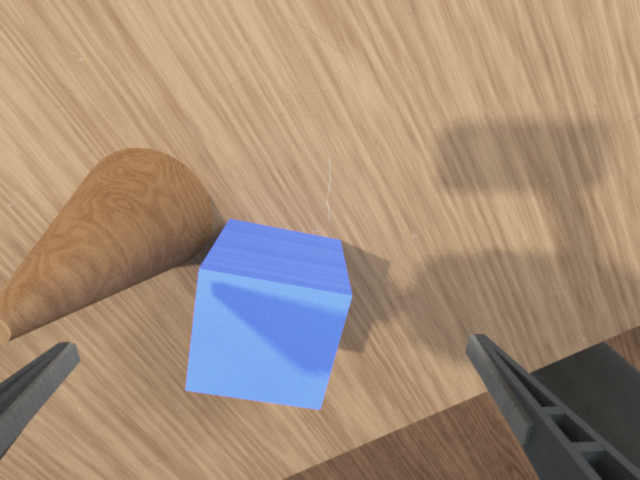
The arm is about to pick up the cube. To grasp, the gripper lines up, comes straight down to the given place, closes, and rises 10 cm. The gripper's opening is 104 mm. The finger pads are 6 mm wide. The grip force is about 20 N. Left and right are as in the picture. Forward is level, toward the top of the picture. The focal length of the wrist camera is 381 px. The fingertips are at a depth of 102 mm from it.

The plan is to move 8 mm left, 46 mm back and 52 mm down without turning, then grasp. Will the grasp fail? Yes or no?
Yes
